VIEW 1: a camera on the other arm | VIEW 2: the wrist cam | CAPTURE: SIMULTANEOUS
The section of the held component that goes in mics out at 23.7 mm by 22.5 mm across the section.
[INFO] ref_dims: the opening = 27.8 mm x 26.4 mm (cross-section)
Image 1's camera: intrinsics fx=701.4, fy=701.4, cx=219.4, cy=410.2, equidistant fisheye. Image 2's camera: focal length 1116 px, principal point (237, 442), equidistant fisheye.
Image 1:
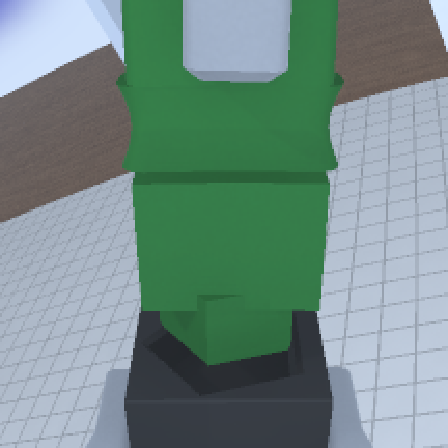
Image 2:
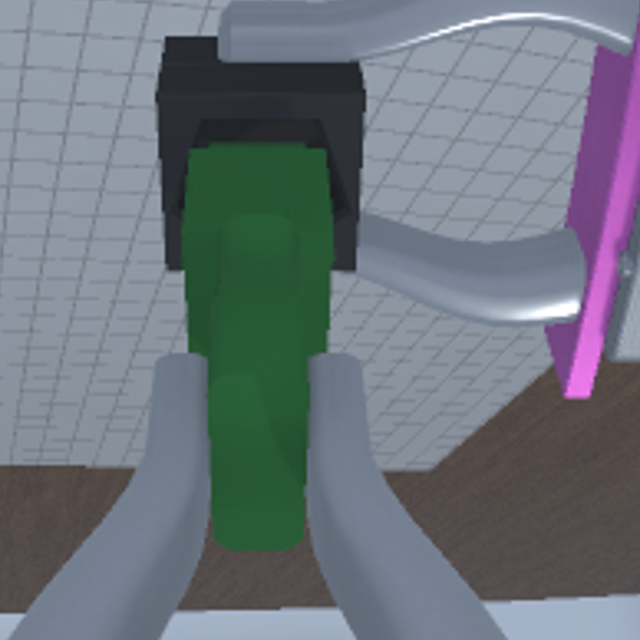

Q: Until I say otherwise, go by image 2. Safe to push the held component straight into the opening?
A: Yes. It's lined up and straight, so guide it straight in.
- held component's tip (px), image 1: (230, 326)
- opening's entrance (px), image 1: (228, 341)
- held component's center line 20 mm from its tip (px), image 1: (230, 225)
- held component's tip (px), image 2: (257, 194)
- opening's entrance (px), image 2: (260, 187)
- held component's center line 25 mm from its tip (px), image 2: (257, 286)
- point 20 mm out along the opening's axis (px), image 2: (261, 257)
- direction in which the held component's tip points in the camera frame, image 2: [0.01, -0.70, 0.72]
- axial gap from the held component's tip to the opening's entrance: 3 mm
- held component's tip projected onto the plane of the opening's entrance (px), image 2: (257, 185)
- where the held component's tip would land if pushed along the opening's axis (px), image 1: (230, 340)
